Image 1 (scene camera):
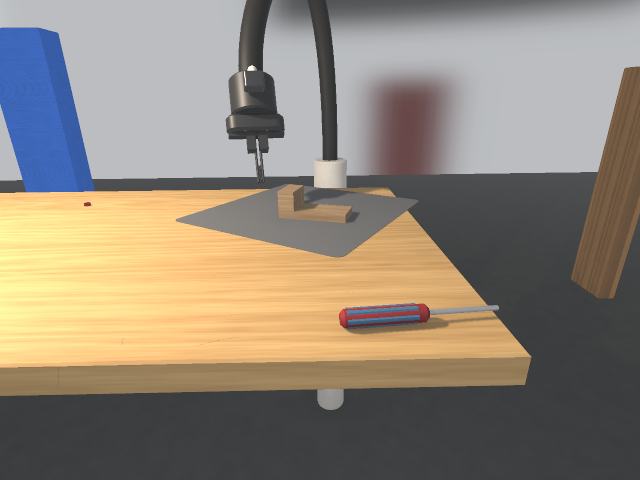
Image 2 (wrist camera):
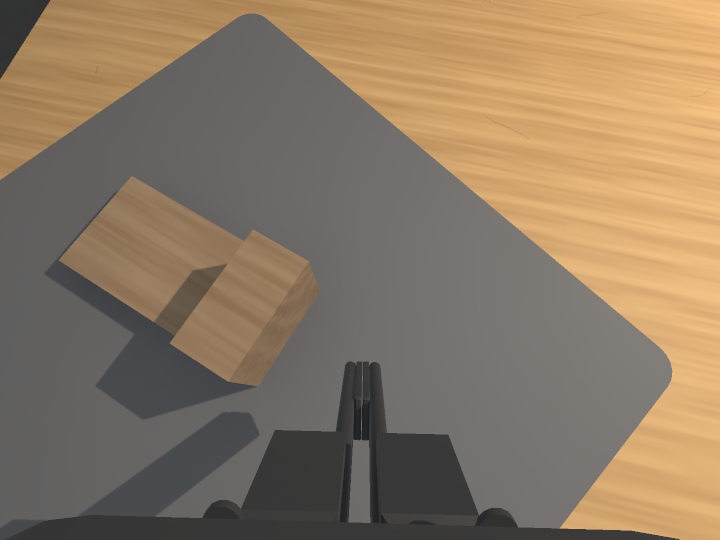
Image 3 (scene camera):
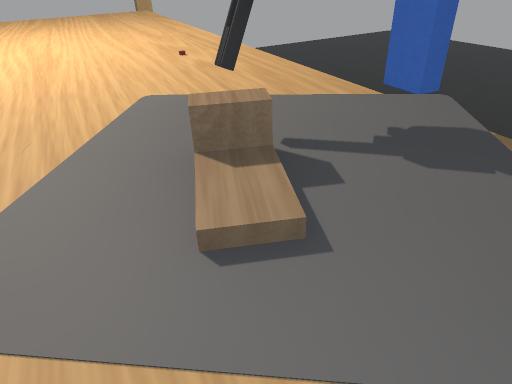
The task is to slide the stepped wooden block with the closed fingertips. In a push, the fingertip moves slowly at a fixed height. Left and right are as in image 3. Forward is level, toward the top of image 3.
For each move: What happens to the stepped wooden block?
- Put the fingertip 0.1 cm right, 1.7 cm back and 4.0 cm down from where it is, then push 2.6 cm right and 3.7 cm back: It slides, and turns clockwise by about 20° (seen from above).
